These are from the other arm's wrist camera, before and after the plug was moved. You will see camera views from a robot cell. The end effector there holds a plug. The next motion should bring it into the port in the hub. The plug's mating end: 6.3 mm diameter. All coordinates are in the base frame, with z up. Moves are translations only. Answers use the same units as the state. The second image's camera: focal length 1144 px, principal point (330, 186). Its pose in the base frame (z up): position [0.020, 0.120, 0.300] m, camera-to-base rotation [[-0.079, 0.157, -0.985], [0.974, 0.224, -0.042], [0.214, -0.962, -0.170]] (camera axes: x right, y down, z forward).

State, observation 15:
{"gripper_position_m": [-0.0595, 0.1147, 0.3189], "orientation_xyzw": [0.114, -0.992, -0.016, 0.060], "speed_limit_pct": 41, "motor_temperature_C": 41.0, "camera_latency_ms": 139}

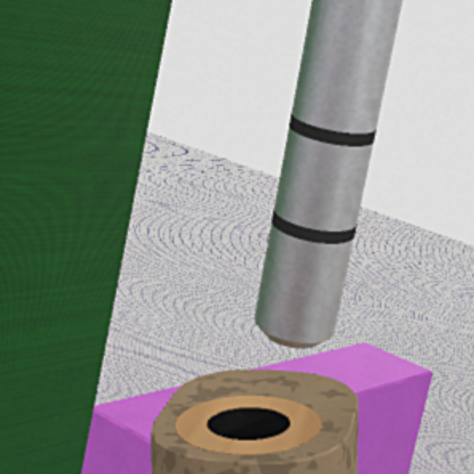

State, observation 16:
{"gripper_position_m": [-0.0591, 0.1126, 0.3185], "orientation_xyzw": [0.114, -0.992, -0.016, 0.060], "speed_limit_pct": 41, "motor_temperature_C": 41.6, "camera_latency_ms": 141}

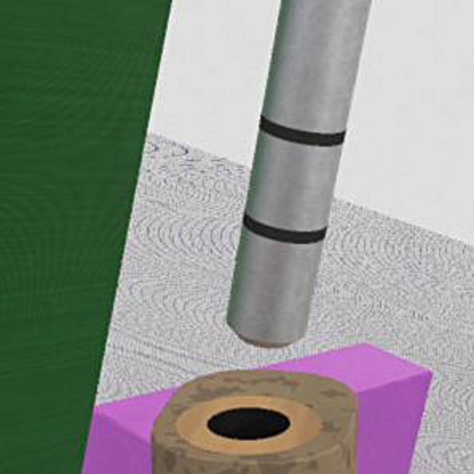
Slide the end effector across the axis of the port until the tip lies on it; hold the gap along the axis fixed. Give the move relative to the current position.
[-0.0008, -0.0013, -0.0002]
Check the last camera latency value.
141 ms
